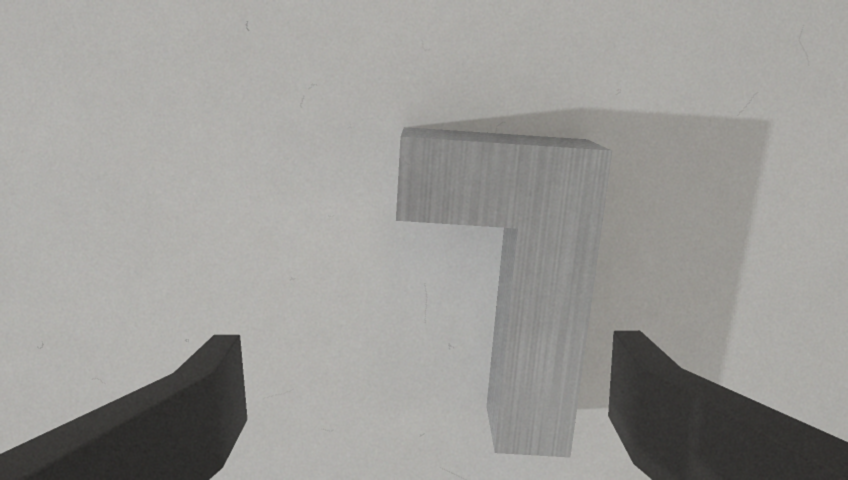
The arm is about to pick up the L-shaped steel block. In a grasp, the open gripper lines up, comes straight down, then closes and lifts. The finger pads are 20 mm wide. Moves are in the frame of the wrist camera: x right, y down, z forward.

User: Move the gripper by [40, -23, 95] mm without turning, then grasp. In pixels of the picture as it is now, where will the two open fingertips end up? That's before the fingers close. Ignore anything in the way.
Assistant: [432, 255] and [649, 252]

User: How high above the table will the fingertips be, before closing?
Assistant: 12 mm

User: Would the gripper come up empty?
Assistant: No.

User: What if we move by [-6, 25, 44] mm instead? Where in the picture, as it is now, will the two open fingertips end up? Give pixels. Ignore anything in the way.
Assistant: [266, 437] and [544, 435]

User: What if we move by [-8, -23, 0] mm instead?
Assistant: [204, 268] and [570, 264]

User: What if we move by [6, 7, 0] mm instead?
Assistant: [272, 410] and [639, 407]

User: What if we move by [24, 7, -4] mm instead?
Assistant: [360, 415] and [736, 412]

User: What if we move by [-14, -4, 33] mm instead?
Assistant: [224, 335] and [520, 332]

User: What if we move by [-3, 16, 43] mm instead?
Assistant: [275, 402] and [555, 400]
